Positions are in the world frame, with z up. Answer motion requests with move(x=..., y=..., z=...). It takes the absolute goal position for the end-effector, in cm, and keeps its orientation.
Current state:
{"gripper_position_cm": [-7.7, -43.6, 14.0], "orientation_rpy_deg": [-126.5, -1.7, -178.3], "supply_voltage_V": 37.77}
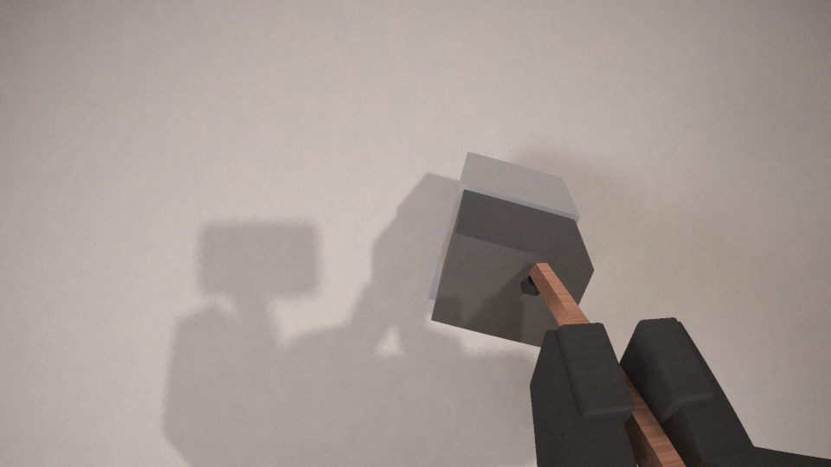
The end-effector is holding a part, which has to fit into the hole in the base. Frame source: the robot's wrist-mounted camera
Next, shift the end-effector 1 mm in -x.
move(x=-7.8, y=-43.6, z=14.0)
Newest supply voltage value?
37.77 V
